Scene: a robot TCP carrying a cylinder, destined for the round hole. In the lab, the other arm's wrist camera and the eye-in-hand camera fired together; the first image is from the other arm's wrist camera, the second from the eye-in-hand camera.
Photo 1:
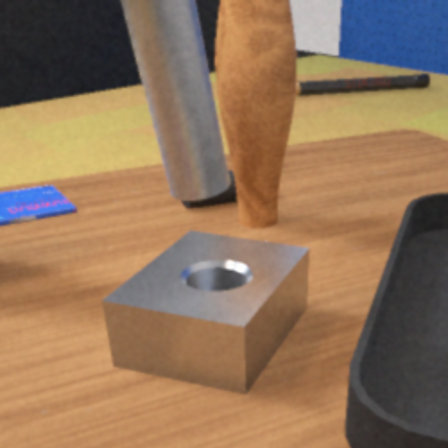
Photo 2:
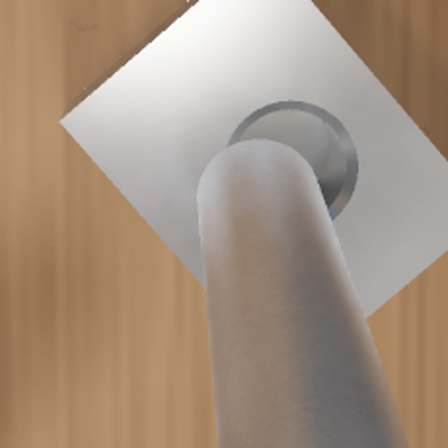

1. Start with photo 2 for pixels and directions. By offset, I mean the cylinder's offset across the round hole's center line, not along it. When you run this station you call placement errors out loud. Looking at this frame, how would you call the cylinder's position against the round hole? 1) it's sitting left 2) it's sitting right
1

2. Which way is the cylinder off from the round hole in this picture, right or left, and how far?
Left, 8 mm

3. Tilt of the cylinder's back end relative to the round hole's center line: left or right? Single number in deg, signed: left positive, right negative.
1

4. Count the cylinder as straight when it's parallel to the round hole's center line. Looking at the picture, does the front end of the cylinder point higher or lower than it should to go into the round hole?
higher

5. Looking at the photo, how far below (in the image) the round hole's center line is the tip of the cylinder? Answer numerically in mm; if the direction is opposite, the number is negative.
0

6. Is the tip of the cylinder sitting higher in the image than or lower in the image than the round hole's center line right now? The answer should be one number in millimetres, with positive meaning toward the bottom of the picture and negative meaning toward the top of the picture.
0
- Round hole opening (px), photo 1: (216, 275)
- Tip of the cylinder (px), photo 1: (200, 187)
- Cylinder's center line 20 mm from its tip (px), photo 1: (184, 115)
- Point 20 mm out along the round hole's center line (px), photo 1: (213, 210)
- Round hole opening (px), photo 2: (290, 168)
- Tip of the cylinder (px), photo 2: (258, 197)
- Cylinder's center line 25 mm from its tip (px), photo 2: (272, 266)
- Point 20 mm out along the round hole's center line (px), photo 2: (306, 190)
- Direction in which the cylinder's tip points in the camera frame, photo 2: [0.00, -0.23, 0.97]
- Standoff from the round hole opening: 24 mm
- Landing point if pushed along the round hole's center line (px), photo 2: (244, 169)
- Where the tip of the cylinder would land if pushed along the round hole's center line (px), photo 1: (205, 266)

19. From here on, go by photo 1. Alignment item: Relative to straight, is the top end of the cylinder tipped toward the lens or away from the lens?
The top end is tipped 3° toward the lens.

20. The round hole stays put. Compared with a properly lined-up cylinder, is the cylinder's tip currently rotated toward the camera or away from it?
The tip is rotated 3° away from the camera.
